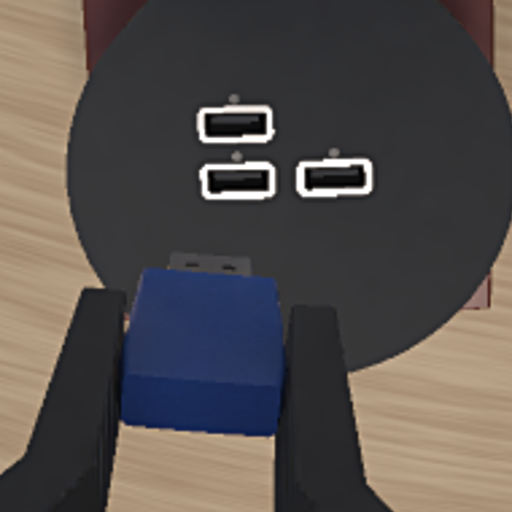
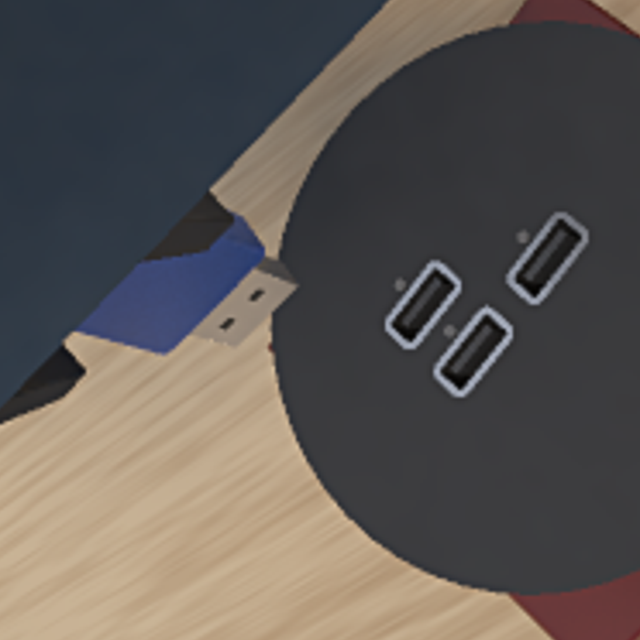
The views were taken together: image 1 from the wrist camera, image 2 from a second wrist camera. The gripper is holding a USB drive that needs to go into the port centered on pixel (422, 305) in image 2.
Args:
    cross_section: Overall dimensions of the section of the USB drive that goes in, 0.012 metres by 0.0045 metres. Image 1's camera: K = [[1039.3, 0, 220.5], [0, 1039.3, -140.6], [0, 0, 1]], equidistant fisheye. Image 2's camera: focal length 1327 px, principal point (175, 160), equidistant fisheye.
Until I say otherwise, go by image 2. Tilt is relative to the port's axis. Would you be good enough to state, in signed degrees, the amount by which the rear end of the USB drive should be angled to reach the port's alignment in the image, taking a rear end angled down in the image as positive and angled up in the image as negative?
+6°
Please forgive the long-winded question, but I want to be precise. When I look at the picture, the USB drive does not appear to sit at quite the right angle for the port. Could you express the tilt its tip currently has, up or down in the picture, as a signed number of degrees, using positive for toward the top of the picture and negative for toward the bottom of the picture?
-6°
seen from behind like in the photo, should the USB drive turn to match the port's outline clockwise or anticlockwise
anticlockwise
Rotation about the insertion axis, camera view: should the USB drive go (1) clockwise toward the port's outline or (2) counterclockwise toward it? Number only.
2
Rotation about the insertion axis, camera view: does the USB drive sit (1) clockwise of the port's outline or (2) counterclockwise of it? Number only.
1
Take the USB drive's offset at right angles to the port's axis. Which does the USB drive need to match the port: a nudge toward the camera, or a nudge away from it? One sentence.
It needs a nudge away from the camera.
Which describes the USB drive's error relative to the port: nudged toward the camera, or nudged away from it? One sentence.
It's nudged toward the camera.
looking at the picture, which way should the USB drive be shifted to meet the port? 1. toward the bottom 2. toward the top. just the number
2
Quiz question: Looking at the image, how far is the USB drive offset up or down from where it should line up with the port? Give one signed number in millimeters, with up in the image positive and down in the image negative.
-3.8 mm
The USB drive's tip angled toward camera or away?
toward
